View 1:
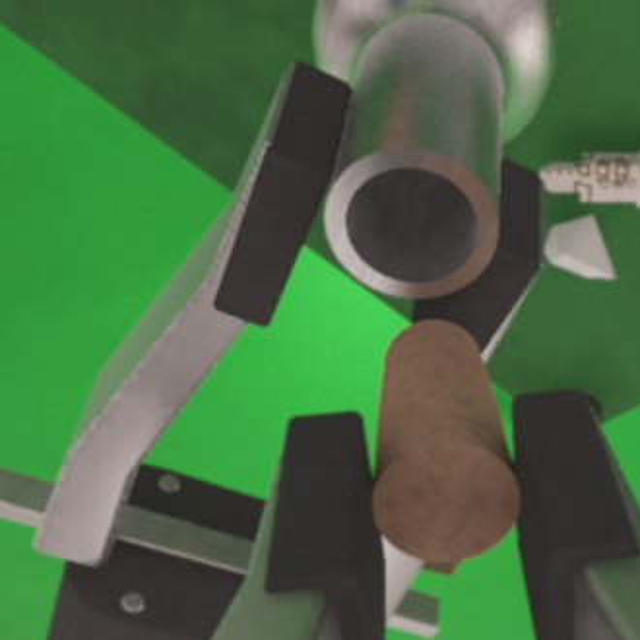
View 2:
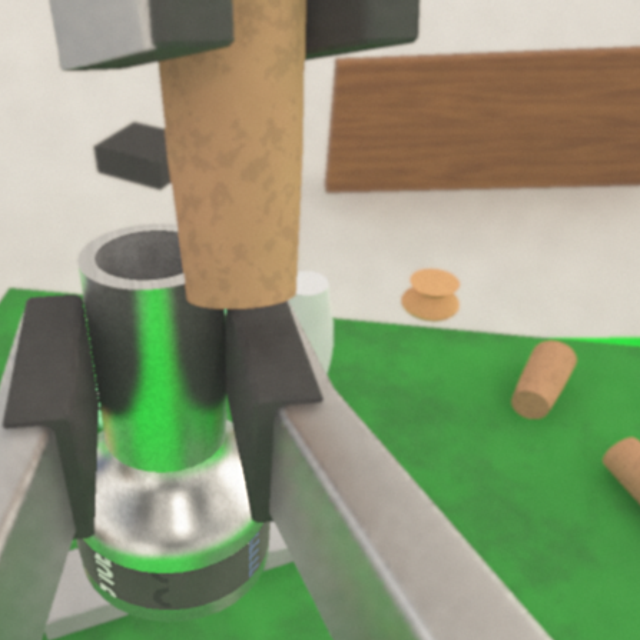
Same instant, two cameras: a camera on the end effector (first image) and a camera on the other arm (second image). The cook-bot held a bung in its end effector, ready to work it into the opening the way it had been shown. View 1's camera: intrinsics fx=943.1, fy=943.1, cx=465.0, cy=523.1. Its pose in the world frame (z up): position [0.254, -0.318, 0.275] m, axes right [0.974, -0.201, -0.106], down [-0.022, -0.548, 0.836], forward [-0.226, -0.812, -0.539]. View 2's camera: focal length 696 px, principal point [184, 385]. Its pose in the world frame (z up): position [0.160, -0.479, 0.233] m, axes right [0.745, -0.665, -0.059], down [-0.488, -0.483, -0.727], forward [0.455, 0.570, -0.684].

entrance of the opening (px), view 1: [411, 228]
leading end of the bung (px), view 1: [432, 364]
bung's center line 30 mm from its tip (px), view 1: [443, 473]
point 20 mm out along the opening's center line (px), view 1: [400, 323]
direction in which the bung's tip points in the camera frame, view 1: [-0.07, -0.61, 0.79]
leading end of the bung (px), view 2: [241, 294]
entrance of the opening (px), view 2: [150, 253]
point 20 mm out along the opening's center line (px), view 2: [140, 129]
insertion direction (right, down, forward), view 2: [0.05, 0.80, 0.60]
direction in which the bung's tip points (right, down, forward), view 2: [0.07, 0.93, 0.36]
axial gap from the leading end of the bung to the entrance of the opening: 2.2 mm
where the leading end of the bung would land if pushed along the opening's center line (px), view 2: [241, 308]
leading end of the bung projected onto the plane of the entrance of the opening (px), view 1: [433, 355]
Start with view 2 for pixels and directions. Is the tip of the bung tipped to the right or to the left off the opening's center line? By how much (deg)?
right, 1°
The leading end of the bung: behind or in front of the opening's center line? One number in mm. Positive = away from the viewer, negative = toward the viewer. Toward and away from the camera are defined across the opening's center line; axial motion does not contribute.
-18.9
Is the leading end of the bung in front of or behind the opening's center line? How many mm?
in front, 18.9 mm
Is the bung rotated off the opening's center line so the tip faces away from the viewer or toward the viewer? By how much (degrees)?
toward, 16°
